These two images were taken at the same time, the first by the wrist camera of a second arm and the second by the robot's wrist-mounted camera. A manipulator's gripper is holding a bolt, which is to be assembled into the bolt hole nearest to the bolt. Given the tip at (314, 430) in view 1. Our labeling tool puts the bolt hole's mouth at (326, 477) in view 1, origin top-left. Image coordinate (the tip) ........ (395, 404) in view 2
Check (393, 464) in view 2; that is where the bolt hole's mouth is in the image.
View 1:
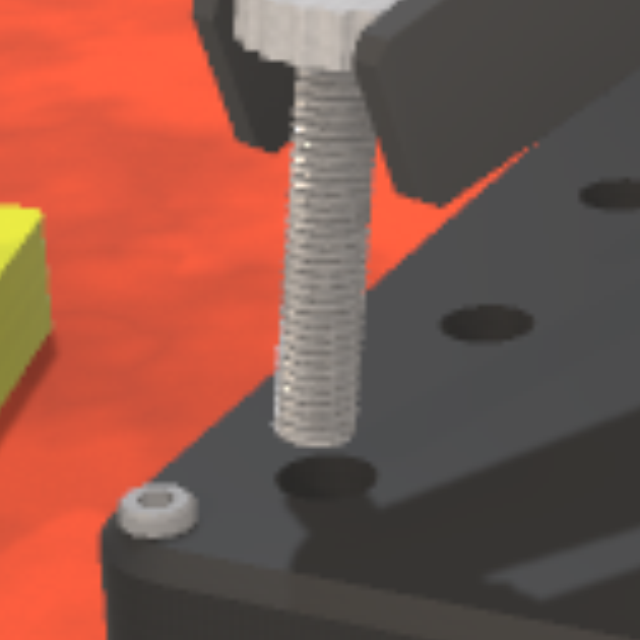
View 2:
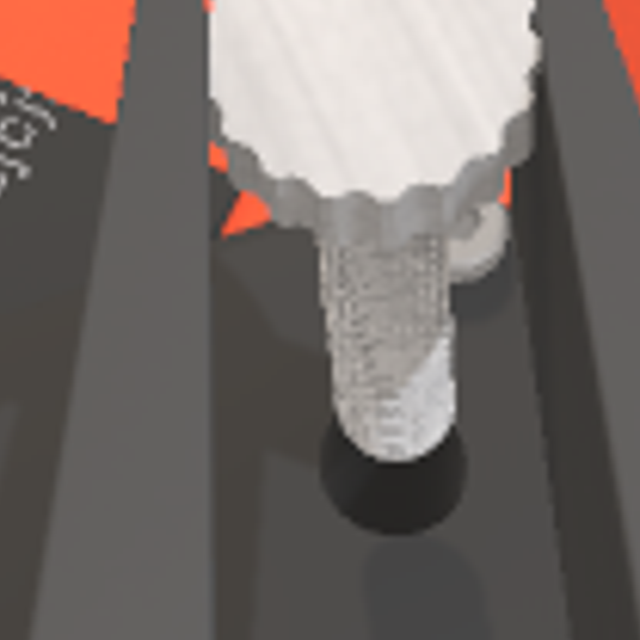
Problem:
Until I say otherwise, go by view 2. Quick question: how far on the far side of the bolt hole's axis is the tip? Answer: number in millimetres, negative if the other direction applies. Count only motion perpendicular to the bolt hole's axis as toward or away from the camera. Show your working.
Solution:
View 2: tip at (395, 404), bolt hole at (393, 464)
View 1: tip at (314, 430), bolt hole at (326, 477)
Let g be the gap along the axis, d the offset away from view 2's camera, and s the offset to the right in view 2
s ≈ -0.1 mm
In view 2 it looks 2.8 mm out along the axis: 0.47 g + 0.88 d = 2.8
In view 1 it looks 3.4 mm out along the axis: 0.89 g - 0.25 d + 0.37 s = 3.4
Solving: g = 4.1 mm, d = 1.0 mm
=> 1.0
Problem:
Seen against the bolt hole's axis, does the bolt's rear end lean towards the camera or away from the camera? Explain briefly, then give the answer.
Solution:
If it were straight, the bolt would be seen about 29° from end-on
It's seen about 25° from end-on
Its rear end leans 29 - 25 = 4° towards the camera, so its tip points away from the camera
=> towards
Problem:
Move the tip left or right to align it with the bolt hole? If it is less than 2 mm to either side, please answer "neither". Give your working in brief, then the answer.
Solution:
Tip at (395, 404), bolt hole at (393, 464)
Gap along the axis ≈ 4.1 mm
Pushed straight in, it lands at (392, 446)
Its miss has a component of 2.5 px left
Scale that way ≈ 20.11 px/mm
Offset = 2.5 / 20.11 = 0.1 mm
=> neither
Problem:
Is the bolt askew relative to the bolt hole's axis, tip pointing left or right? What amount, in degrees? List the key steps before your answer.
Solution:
Tip at (395, 404)
30 mm back along its center line: (371, 92)
If it were straight, that would be at (426, 48)
The difference has a component of 50.4 px left
At about 23.47 px/mm, that's 50.4 / 23.47 = 2.1 mm
Its rear end leans asin(2.1 / 30) = 4° that way, so its tip points right
=> right, 4°
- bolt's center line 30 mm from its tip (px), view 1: (341, 35)
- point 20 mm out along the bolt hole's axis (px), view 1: (313, 222)
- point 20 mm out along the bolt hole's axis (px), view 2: (412, 246)
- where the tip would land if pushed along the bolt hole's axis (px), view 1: (316, 481)
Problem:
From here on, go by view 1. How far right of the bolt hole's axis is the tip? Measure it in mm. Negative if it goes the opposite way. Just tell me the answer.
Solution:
-0.7
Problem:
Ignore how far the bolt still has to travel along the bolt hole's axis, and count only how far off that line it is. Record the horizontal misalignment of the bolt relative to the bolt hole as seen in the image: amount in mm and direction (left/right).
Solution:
0.7 mm left
